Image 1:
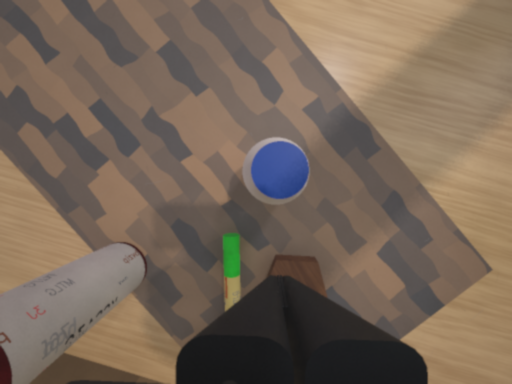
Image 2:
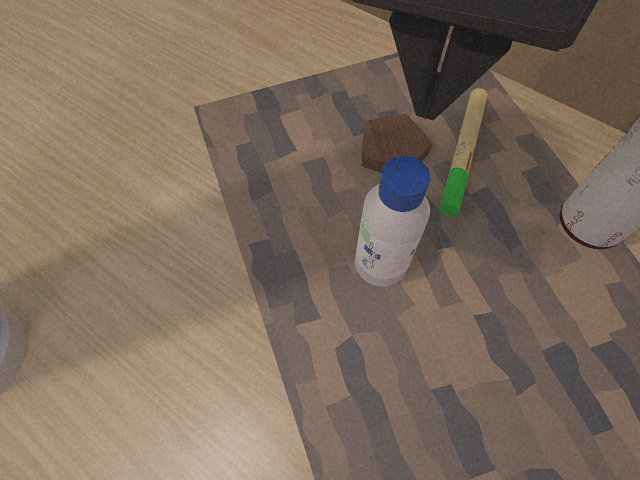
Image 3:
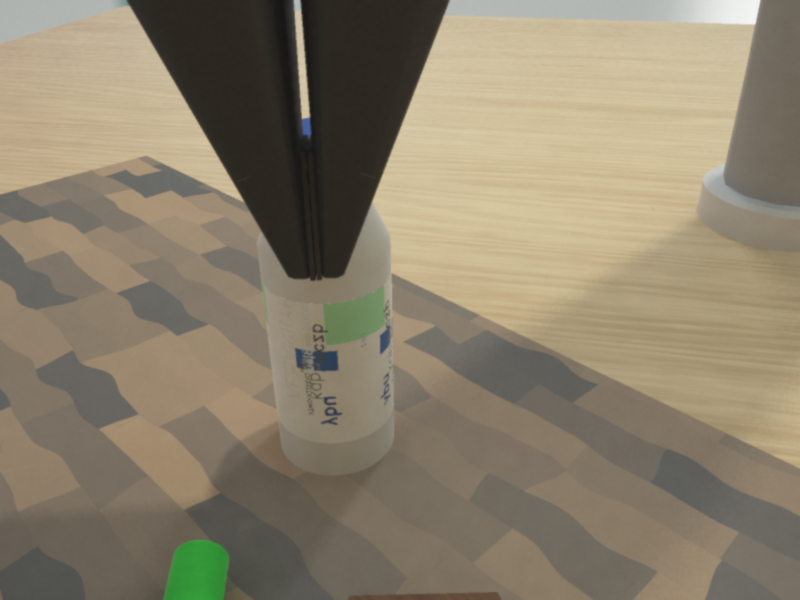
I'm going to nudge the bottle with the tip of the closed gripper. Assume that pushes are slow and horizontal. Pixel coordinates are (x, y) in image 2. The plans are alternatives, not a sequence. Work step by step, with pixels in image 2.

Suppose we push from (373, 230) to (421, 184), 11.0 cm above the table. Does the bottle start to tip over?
Center of mass: (390, 230)
The push is 11.0 cm up, and the edge of the base is 2.1 cm past the center of mass.
Tipping takes table friction over about 0.2, and most tables have more.
Answer: Yes.

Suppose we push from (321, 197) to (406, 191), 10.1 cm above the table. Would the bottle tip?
Center of mass: (390, 230)
The push is 10.1 cm up, and the edge of the base is 2.1 cm past the center of mass.
Tipping takes table friction over about 0.2, and most tables have more.
Answer: Yes
